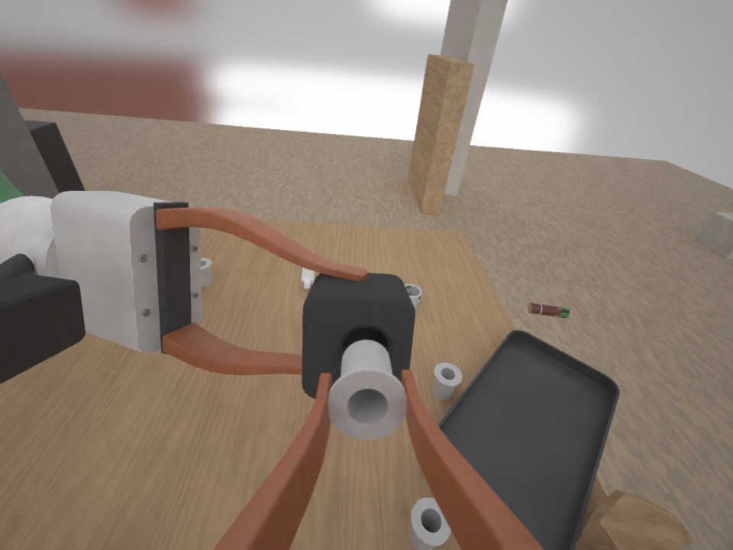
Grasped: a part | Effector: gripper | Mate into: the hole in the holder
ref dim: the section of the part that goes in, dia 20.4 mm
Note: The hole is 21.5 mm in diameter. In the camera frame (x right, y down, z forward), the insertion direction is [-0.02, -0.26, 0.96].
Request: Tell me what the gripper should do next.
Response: It's lined up and straight, so guide it straight in.
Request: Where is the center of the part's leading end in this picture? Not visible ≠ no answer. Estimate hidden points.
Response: (365, 361)
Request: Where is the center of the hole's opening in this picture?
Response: (365, 350)
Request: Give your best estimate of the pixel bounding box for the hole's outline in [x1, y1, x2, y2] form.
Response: [342, 329, 388, 371]
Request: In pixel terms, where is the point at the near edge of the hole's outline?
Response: (364, 329)
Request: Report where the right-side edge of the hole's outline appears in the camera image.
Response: (388, 349)
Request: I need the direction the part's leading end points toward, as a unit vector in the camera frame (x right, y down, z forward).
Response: [-0.02, -0.26, 0.96]
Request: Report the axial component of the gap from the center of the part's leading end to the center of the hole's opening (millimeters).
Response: 10.3 mm
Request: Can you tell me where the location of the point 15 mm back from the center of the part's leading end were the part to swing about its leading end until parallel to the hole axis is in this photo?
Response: (366, 382)
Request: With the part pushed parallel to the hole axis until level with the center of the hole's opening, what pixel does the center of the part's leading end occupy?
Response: (365, 350)
